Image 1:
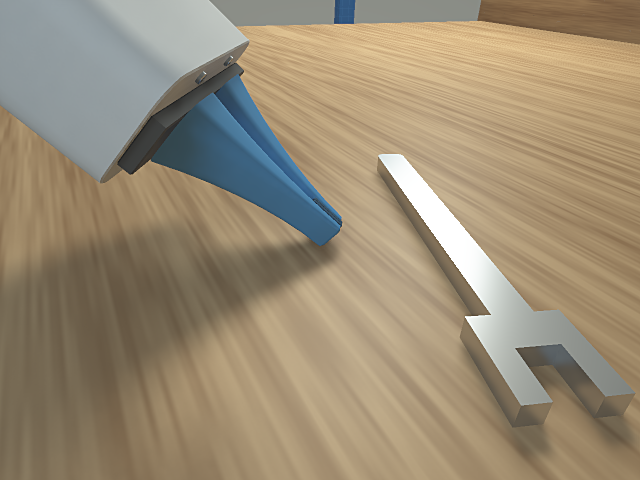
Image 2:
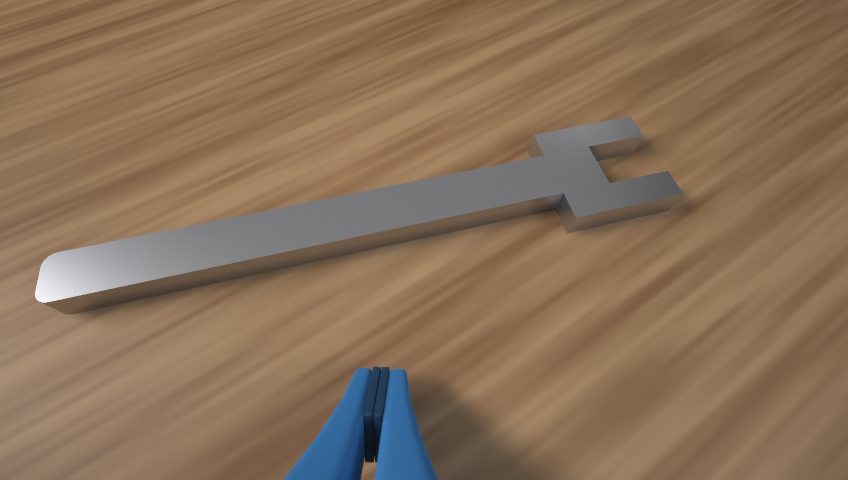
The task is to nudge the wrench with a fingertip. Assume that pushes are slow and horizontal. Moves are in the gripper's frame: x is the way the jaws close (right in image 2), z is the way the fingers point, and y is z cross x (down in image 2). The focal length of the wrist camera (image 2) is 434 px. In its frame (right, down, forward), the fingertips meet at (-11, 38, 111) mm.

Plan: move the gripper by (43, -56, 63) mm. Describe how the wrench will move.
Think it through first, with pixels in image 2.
The push goes from (381, 388) to (519, 143).
In image 2, it goes mostly up.
The center of mass is at (403, 213).
The push's line passes right of the center of mass.
Pushing up, right of the center of mass, turns it counterclockwise.
Answer: It slides, and turns counterclockwise by about 15° (seen from above).
